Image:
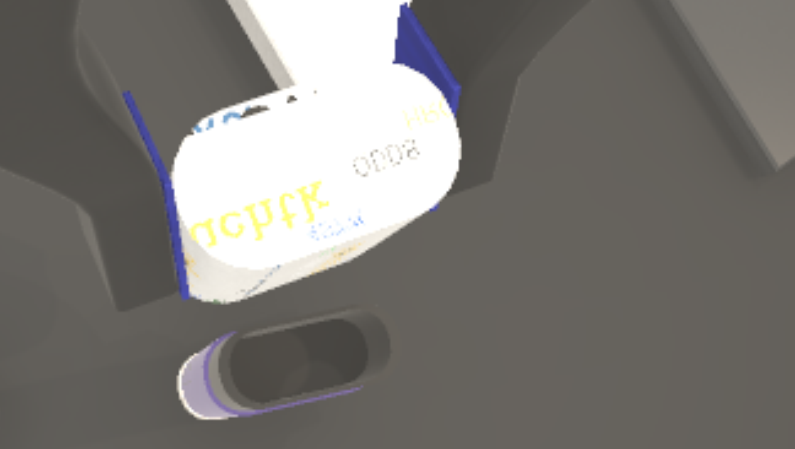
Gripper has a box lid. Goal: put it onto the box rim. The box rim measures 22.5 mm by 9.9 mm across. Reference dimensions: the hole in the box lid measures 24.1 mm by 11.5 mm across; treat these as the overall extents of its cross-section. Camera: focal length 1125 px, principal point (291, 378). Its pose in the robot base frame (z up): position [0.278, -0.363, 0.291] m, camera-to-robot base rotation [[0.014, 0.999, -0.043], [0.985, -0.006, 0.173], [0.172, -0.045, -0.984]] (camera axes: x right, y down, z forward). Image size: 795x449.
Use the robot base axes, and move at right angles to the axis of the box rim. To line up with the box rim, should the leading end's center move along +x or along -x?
+x

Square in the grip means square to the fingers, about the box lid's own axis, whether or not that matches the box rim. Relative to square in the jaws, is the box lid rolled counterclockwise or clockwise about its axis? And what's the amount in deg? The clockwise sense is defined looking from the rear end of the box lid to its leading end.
0 degrees

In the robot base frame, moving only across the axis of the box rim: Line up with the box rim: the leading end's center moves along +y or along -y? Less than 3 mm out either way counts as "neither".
+y

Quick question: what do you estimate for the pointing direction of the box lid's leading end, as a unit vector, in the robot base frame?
[0.00, 0.00, -1.00]

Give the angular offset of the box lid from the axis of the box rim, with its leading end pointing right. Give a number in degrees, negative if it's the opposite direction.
0

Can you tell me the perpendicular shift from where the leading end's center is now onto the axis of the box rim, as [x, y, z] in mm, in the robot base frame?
[15.8, 4.9, 0.0]

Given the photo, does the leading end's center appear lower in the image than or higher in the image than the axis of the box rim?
Higher

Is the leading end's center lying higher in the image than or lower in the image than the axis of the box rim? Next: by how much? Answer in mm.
Higher, 15.8 mm

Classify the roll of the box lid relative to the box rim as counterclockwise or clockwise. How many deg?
Counterclockwise, 8 degrees

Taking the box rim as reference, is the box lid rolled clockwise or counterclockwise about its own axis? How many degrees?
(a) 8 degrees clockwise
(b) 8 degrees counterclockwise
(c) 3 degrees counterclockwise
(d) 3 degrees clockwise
b

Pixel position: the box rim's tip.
(311, 356)

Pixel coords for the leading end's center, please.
(271, 220)

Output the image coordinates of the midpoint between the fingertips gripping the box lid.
(291, 212)

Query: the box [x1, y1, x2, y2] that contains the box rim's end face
[218, 303, 400, 409]

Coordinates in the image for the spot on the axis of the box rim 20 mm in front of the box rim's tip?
(348, 343)

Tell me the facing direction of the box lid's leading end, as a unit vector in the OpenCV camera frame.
[-0.17, 0.04, 0.98]

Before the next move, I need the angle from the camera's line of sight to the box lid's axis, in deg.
14 degrees

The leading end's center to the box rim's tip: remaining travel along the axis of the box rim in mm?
Can't tell exactly from nearly end-on: about 0 to 7 mm. A look from the side would help.

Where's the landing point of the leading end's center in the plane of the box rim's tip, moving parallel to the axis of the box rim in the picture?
(269, 223)

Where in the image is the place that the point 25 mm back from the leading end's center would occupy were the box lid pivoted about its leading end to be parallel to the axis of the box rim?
(311, 173)

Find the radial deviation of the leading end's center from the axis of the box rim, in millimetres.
16.6 mm
